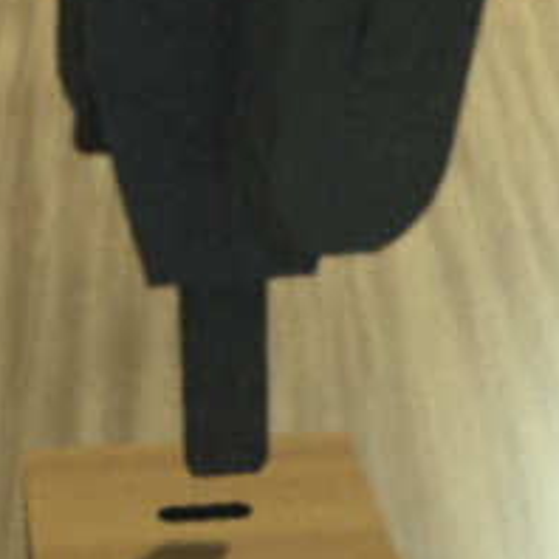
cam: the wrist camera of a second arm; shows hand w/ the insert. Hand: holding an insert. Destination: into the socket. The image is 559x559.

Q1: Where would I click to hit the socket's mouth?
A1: [204, 512]
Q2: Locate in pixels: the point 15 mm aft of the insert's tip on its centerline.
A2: [220, 203]
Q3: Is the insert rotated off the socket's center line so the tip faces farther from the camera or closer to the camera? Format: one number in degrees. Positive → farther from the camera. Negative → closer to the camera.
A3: -2
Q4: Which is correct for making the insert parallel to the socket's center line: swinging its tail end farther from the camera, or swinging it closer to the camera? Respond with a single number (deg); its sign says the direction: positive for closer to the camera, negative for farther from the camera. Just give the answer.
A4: 2
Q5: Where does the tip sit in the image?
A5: [226, 472]
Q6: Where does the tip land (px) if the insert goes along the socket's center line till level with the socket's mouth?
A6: [226, 511]
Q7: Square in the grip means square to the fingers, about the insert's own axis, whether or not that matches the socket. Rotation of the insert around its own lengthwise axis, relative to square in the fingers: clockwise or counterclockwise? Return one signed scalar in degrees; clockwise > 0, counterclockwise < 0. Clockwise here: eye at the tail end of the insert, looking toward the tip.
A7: 23
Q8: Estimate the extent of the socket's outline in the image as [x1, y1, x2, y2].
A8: [156, 501, 253, 523]
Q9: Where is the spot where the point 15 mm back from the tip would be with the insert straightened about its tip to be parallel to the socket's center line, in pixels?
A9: [233, 207]
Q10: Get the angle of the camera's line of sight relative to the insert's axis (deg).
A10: 61
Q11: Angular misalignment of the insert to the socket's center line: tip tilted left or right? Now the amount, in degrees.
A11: 2 degrees right
